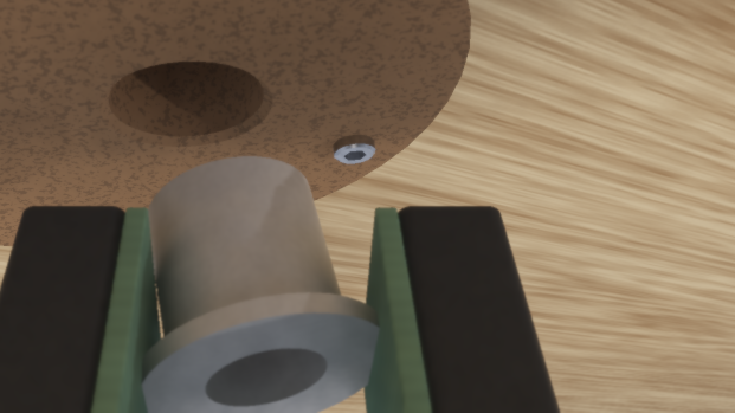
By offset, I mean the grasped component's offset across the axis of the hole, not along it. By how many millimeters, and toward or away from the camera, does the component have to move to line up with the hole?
3.6 mm away from the camera.

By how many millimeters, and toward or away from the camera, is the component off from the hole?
3.6 mm toward the camera.

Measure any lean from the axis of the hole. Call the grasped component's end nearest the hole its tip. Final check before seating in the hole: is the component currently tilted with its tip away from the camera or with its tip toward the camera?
It is tilted with its tip 11.1° away from the camera.

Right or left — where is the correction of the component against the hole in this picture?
Left

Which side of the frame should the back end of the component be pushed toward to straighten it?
Left

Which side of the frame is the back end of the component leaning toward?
Right
